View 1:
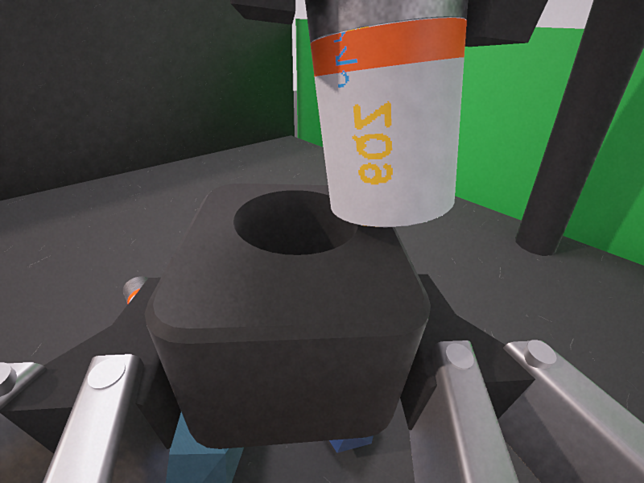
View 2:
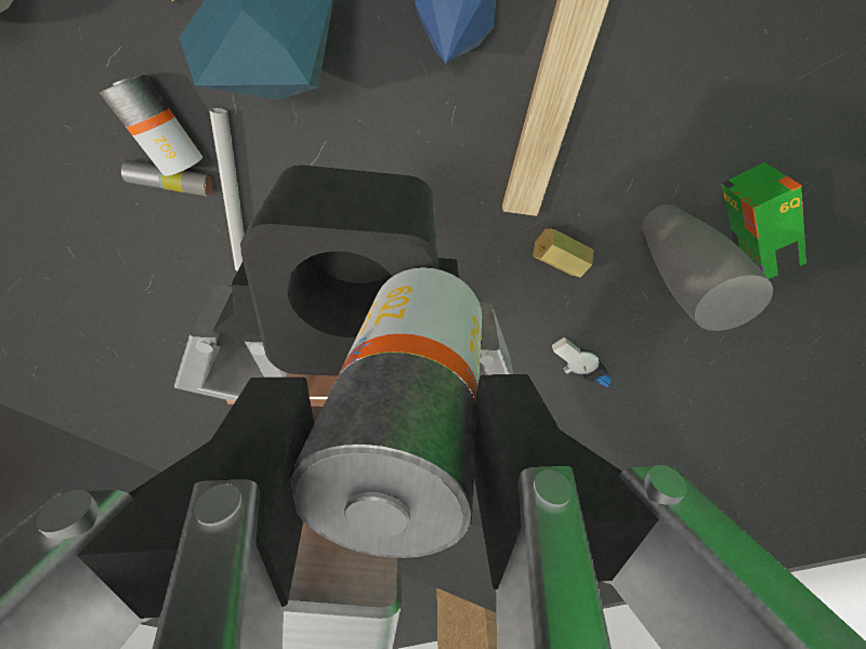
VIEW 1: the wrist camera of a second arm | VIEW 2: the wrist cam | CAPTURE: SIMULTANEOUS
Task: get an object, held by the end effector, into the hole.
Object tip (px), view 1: (390, 201)
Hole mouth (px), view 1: (297, 217)
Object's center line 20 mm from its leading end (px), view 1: (387, 103)
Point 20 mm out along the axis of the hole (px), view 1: (298, 123)
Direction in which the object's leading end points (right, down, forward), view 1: [0.11, 0.89, 0.45]
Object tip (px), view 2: (427, 315)
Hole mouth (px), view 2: (344, 298)
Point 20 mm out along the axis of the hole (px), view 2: (332, 359)
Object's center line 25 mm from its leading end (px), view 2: (409, 386)
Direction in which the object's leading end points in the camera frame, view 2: [0.09, -0.53, 0.84]
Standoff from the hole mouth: 4 mm
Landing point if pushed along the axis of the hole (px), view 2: (427, 304)
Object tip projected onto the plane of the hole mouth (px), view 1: (387, 219)
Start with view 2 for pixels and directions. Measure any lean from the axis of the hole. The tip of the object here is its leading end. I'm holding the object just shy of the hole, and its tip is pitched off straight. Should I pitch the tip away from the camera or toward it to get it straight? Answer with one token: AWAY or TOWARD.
TOWARD
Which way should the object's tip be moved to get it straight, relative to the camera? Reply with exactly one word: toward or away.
toward
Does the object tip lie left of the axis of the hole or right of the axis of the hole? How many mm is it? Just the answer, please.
20 mm right
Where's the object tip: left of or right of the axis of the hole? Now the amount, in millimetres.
20 mm right
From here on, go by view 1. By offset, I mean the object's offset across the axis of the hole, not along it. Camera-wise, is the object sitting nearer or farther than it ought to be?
farther
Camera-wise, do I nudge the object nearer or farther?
nearer
